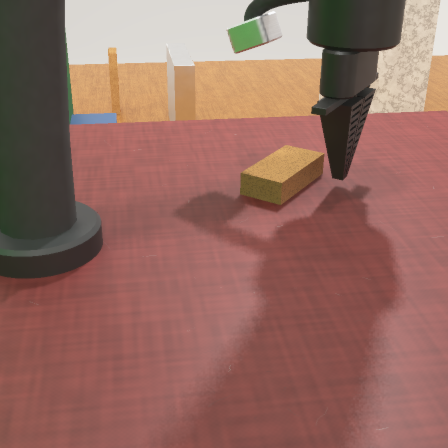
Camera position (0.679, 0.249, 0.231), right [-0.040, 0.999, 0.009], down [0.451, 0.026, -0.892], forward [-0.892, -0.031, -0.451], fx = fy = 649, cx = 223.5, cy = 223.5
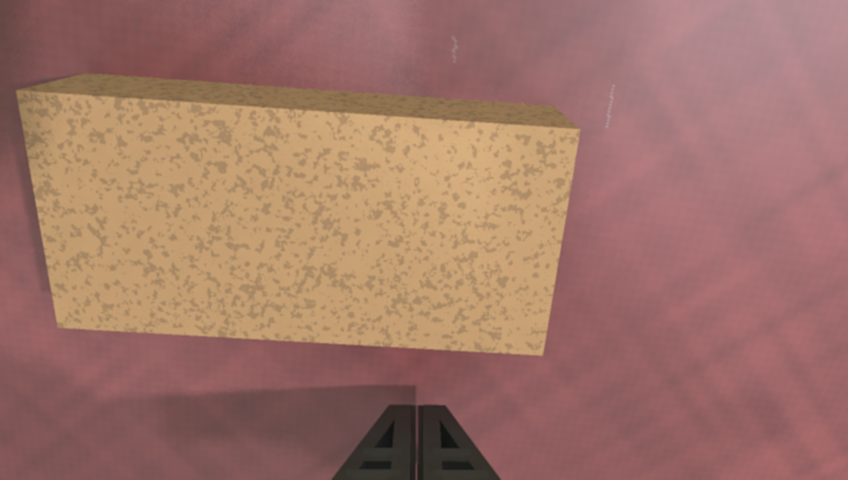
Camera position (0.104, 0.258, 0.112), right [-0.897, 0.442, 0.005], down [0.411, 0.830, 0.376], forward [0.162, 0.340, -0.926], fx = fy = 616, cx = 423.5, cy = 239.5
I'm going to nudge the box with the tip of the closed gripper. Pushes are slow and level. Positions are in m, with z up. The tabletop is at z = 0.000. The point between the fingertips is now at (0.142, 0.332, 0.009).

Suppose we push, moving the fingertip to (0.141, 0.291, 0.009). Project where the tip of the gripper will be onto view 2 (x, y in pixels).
(322, 259)

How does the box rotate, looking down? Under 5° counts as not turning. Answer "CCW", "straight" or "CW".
straight

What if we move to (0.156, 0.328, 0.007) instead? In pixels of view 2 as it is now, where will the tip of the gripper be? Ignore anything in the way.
(345, 426)
